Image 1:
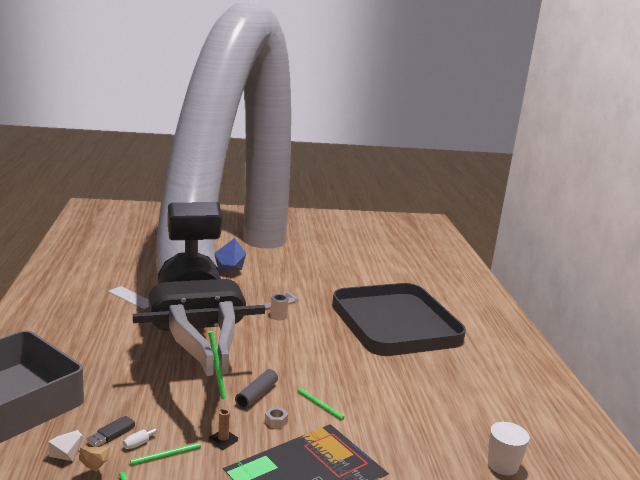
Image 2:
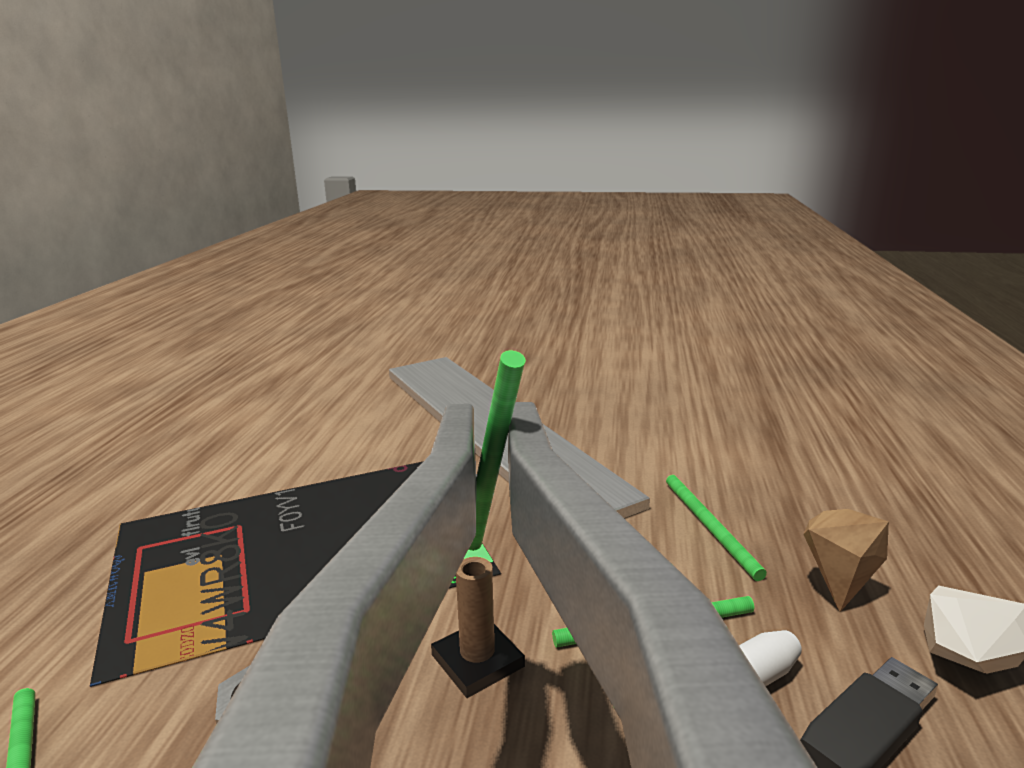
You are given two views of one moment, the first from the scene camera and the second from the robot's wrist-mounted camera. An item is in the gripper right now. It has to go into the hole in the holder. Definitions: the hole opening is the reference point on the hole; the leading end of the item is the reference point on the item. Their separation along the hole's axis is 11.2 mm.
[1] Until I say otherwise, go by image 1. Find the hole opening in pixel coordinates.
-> (224, 411)
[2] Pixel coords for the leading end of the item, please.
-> (224, 398)
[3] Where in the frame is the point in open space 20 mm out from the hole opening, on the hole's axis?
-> (225, 392)
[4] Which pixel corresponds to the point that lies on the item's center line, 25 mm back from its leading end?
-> (218, 371)
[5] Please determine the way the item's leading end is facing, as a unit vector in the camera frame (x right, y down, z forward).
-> [0.18, 0.98, 0.08]
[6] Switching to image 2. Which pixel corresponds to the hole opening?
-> (473, 567)
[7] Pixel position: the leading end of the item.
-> (472, 542)
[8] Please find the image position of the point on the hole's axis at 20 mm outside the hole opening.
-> (471, 502)
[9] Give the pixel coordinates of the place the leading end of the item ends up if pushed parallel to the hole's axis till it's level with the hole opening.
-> (474, 578)
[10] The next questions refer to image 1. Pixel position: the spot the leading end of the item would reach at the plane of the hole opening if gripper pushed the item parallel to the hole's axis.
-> (223, 408)
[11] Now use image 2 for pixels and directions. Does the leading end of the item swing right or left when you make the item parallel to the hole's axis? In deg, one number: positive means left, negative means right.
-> -9
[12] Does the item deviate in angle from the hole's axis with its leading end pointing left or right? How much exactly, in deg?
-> 9° left
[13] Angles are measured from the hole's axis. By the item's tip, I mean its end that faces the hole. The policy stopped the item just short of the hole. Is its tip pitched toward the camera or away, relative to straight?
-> Its tip is pitched away from the camera.
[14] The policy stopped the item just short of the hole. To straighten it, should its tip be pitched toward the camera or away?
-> Its tip should be pitched toward the camera.
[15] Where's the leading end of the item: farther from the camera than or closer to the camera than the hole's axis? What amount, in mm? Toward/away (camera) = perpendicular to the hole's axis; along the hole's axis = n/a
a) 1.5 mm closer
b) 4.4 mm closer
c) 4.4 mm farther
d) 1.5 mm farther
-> b
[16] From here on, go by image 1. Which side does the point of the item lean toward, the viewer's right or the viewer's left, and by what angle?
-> The viewer's right, 13°
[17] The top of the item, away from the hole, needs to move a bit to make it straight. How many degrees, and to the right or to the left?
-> 13° to the right
